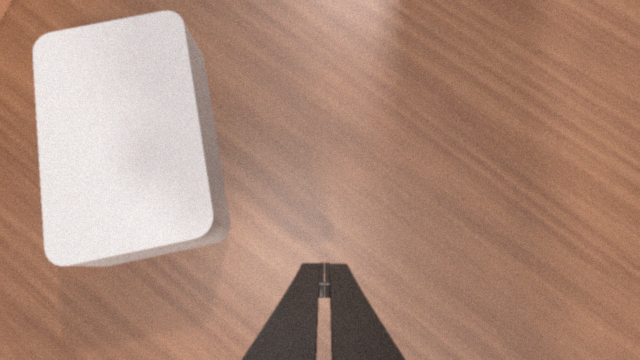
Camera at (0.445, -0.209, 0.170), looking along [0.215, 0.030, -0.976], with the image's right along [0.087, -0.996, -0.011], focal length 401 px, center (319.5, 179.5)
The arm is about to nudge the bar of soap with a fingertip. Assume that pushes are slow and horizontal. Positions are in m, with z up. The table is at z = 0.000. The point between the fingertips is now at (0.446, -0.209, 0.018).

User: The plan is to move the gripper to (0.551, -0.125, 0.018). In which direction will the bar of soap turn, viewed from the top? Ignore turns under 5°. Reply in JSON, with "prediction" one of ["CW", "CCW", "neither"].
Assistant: {"prediction": "CCW"}

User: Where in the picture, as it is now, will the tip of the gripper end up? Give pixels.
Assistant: (151, 3)

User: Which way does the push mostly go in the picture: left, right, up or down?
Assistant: up

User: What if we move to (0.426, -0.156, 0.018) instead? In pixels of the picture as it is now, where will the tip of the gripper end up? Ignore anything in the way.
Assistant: (174, 311)

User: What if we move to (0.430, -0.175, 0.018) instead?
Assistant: (228, 302)

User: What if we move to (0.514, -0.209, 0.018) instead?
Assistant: (338, 96)

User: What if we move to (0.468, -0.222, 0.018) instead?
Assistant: (362, 211)

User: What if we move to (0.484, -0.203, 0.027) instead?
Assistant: (317, 161)

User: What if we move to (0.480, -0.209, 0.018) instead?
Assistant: (332, 177)
